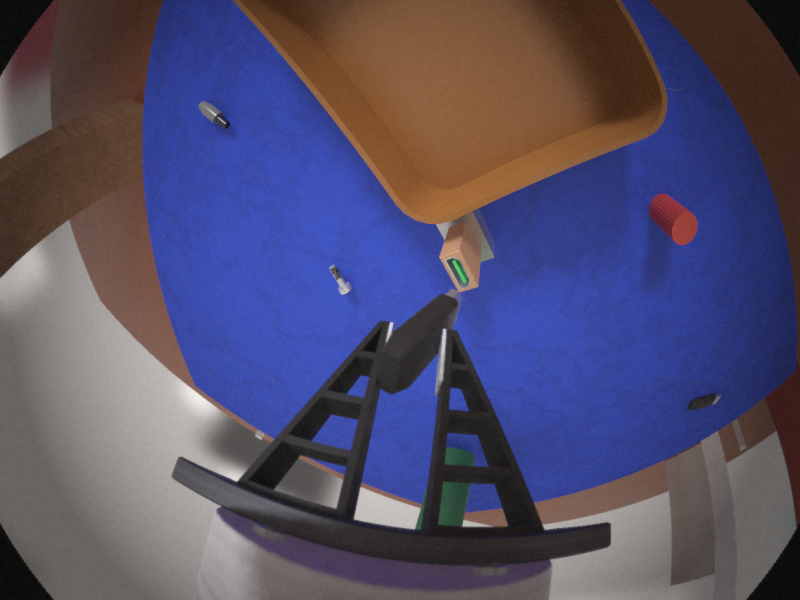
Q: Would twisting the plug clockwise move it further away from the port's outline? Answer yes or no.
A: Yes

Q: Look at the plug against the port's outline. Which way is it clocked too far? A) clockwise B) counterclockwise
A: A

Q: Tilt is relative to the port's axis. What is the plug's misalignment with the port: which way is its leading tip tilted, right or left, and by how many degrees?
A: Right, 16 degrees

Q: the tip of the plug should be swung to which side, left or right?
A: left

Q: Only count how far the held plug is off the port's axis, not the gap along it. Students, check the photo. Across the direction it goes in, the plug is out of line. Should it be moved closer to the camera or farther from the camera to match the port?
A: Closer

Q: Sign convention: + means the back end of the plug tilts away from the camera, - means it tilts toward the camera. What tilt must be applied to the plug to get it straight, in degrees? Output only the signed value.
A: +14

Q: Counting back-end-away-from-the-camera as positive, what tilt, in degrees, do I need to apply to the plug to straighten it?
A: 14 degrees

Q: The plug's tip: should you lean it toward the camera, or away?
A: toward
